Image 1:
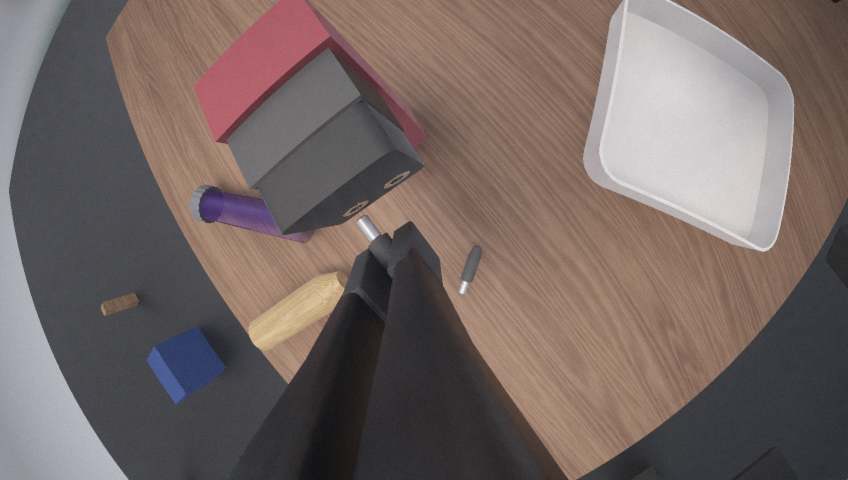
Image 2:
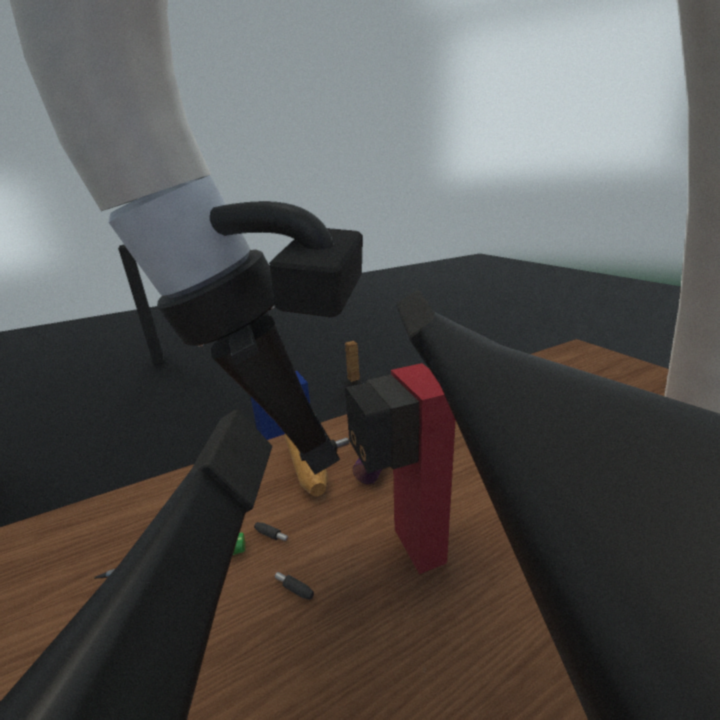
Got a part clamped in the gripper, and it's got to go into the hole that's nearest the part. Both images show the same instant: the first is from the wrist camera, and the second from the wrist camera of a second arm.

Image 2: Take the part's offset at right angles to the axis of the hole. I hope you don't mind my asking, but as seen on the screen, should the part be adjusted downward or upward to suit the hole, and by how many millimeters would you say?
Upward, 1.2 mm
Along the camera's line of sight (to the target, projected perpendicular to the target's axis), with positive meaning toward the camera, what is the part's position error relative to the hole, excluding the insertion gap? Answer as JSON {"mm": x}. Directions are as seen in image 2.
{"mm": -2.5}
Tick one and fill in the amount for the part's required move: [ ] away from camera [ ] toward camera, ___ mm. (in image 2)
Toward camera, 2.5 mm
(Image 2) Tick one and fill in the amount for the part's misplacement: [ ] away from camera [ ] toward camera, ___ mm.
Away from camera, 2.5 mm
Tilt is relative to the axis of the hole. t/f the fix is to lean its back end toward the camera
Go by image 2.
false
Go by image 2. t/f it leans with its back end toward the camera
true
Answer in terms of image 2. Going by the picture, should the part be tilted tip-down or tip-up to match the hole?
tip-down
